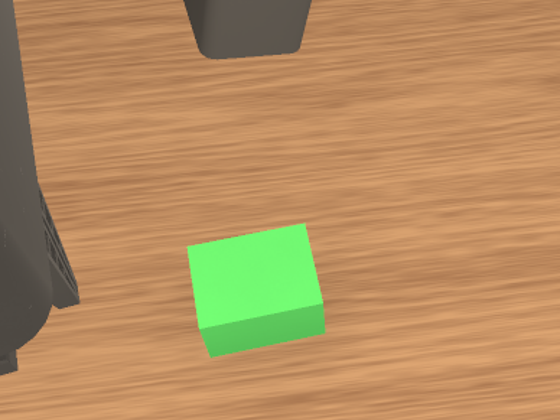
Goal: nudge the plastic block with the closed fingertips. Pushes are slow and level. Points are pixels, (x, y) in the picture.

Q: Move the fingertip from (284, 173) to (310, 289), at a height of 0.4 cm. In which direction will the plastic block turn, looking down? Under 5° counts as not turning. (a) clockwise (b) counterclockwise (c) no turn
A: a
